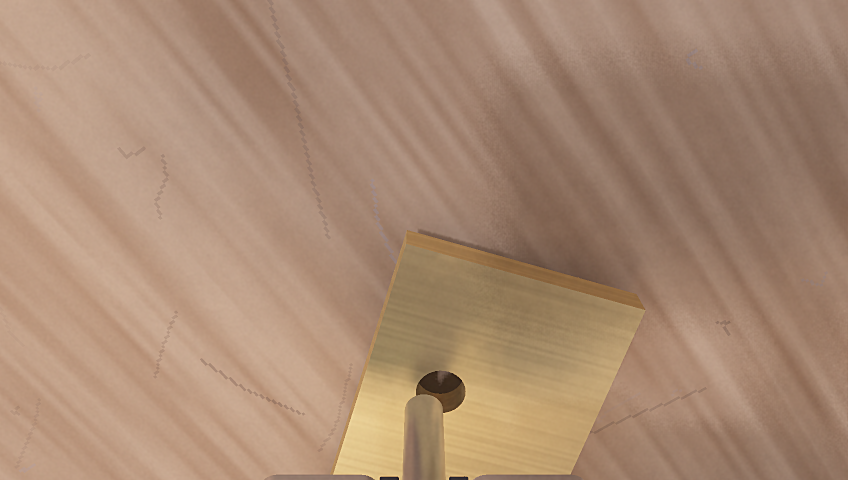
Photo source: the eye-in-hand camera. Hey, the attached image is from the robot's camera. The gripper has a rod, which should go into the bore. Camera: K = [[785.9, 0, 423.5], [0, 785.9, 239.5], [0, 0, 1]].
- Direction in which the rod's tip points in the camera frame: [0.00, -0.38, 0.92]
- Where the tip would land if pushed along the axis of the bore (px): (423, 390)
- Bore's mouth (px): (440, 392)
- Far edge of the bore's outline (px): (441, 413)
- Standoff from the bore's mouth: 0.46 cm
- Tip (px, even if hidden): (423, 407)
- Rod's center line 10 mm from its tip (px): (423, 449)
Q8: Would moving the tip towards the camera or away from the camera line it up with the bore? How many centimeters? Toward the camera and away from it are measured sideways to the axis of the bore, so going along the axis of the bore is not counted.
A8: 0.04 cm away
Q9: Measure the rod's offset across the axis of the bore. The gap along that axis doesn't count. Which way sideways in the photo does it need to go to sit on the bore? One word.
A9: right
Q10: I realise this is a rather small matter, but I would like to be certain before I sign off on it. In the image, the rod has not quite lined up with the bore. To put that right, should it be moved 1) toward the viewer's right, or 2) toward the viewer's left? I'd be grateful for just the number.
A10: 1
